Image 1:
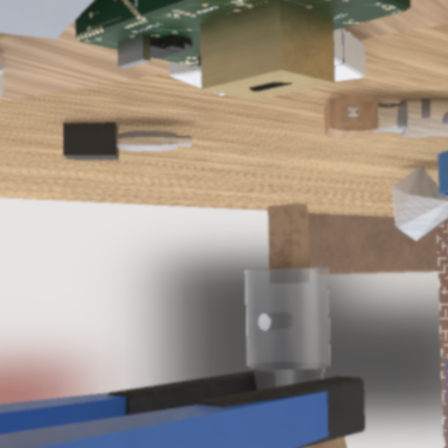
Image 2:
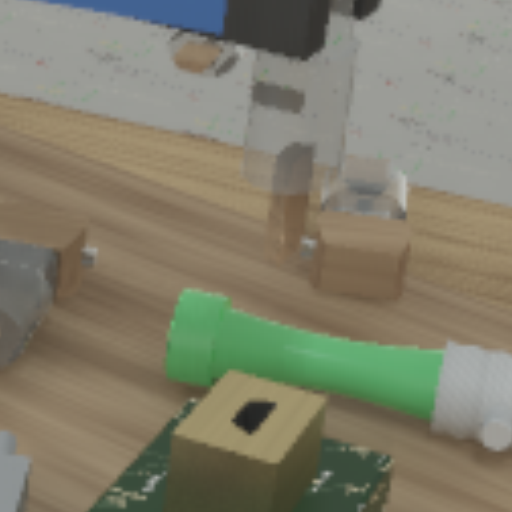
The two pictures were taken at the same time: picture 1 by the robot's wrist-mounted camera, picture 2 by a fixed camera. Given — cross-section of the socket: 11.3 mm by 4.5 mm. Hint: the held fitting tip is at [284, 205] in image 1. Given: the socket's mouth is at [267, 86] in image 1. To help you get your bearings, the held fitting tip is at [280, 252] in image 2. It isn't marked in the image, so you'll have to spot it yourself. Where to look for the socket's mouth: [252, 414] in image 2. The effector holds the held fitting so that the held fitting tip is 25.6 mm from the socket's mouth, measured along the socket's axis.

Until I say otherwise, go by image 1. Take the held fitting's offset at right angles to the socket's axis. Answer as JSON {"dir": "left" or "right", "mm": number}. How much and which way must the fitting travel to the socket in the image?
{"dir": "left", "mm": 2.8}

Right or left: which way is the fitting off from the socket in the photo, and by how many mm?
Right, 2.8 mm

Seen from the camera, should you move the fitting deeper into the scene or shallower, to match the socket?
Deeper
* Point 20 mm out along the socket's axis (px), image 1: [270, 180]
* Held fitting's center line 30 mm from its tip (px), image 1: [288, 349]
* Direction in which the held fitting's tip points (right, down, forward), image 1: [-0.03, -1.00, 0.03]
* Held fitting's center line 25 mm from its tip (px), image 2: [301, 96]
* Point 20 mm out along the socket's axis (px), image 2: [268, 296]
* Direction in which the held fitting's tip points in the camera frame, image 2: [-0.12, 0.93, 0.34]
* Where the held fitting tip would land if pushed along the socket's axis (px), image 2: [260, 403]
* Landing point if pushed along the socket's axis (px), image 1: [281, 83]

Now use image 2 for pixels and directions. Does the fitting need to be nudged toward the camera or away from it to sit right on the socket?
Toward it

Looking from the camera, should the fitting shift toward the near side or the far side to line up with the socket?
Near side
